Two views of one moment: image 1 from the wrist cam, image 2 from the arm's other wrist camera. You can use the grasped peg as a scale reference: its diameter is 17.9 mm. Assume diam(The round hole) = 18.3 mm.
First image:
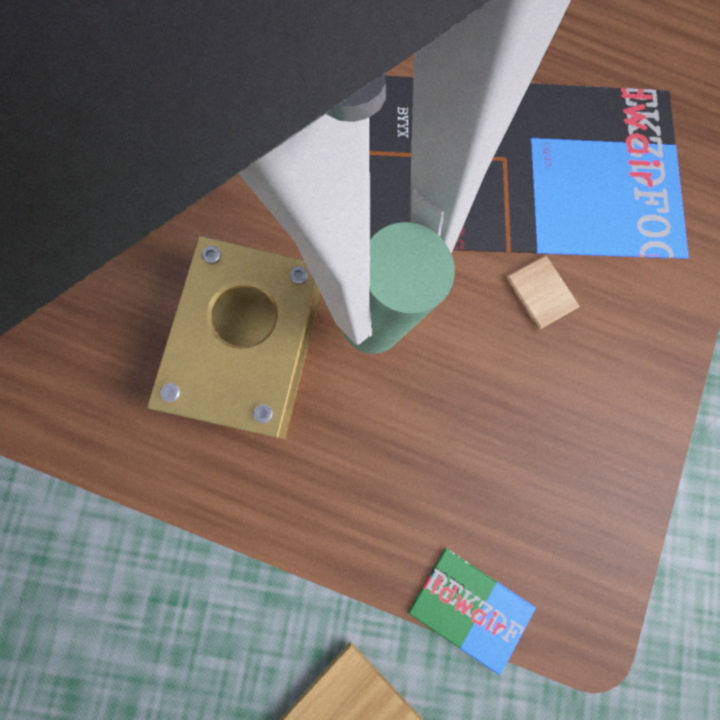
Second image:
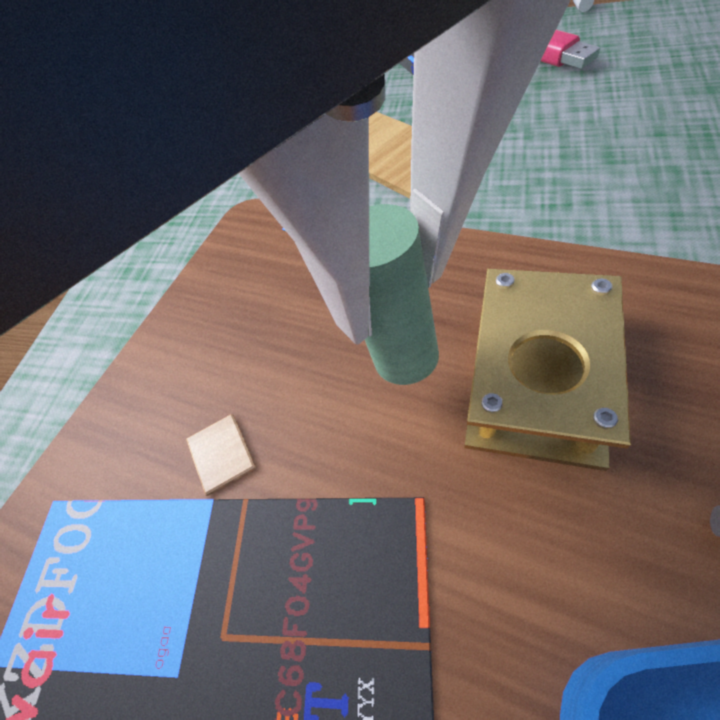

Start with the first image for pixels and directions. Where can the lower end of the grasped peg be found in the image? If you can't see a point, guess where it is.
[371, 322]
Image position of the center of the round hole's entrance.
[242, 314]
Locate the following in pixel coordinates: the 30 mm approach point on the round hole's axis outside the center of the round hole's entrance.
[214, 274]
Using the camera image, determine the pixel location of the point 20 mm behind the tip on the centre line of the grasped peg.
[385, 302]
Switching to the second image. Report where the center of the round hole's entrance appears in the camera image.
[548, 360]
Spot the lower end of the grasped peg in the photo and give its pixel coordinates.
[406, 357]
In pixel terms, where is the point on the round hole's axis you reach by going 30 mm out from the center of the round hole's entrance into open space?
[576, 282]
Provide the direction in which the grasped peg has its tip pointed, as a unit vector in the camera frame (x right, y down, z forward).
[0.24, 0.53, 0.81]
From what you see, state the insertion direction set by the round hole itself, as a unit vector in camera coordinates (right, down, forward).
[0.17, 0.51, 0.84]
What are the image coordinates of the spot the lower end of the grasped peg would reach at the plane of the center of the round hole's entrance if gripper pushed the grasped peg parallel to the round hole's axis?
[406, 362]
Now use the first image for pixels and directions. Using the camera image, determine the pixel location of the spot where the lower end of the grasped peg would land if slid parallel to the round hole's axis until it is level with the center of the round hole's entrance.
[371, 325]
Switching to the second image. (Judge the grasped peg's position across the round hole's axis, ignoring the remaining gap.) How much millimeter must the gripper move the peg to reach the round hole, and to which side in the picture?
36.7 mm to the right
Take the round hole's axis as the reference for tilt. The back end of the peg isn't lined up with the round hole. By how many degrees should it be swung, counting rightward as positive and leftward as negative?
+5°
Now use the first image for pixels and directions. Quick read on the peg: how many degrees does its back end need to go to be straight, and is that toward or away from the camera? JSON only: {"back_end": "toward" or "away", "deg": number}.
{"back_end": "away", "deg": 3}
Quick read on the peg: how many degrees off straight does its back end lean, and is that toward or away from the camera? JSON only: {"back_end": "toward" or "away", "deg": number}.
{"back_end": "toward", "deg": 3}
